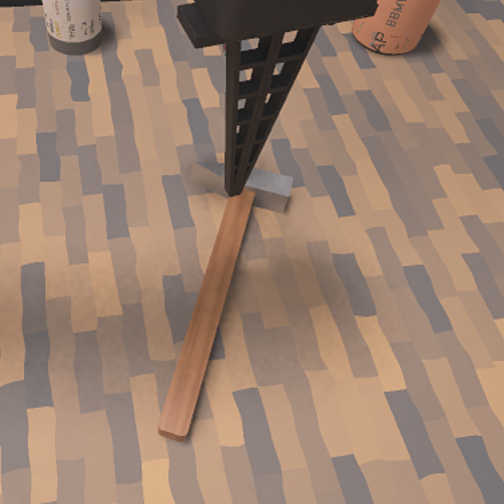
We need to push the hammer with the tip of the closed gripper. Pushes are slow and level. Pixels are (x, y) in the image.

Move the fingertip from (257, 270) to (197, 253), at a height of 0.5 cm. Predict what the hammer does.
It slides, and turns clockwise by about 25° (seen from above).
